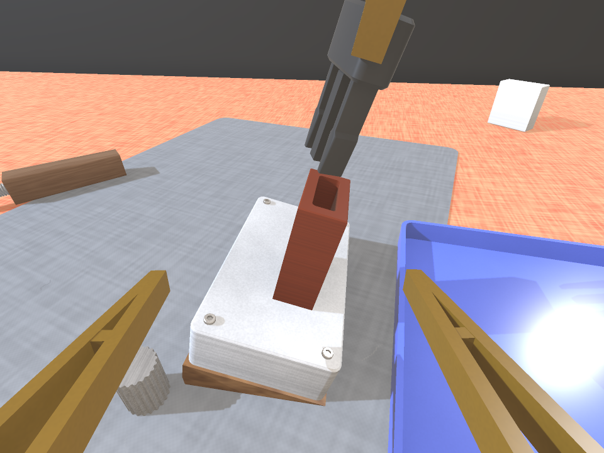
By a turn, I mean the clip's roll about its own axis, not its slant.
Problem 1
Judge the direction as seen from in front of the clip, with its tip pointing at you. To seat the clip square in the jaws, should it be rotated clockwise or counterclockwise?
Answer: Counterclockwise
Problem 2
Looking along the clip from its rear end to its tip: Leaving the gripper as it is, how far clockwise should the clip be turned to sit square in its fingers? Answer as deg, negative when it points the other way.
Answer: 22.2
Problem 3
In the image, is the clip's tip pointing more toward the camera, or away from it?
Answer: Away
